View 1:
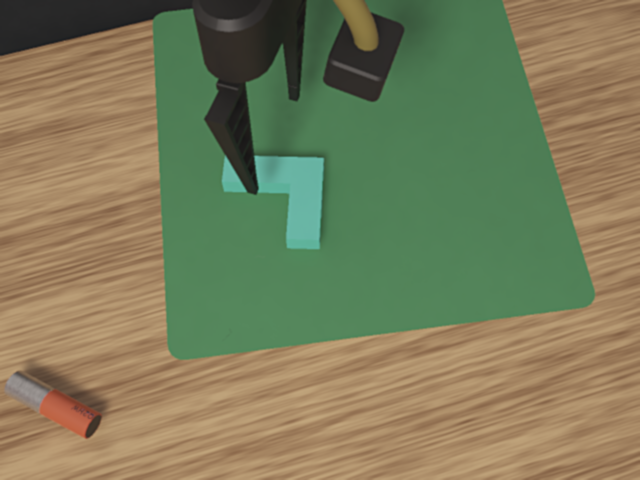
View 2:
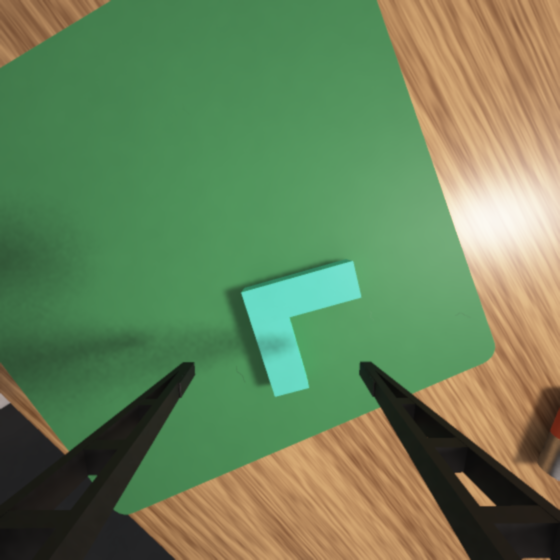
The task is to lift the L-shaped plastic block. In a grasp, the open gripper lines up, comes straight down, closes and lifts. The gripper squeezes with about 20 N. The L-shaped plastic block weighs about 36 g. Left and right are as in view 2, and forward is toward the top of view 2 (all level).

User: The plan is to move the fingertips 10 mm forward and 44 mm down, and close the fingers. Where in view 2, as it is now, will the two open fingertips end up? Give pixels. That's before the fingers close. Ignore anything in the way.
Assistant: (217, 316) and (336, 316)

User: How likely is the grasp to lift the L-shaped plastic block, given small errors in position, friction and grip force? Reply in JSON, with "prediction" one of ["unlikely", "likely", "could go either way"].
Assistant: {"prediction": "likely"}

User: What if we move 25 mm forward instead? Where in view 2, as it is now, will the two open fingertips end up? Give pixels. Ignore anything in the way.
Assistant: (191, 318) and (362, 318)

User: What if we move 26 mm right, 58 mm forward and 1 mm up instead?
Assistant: (245, 246) and (426, 246)

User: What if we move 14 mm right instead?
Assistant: (225, 368) and (388, 367)

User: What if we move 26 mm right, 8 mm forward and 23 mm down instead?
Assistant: (254, 333) and (391, 333)

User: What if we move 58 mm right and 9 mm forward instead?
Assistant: (315, 349) and (480, 349)
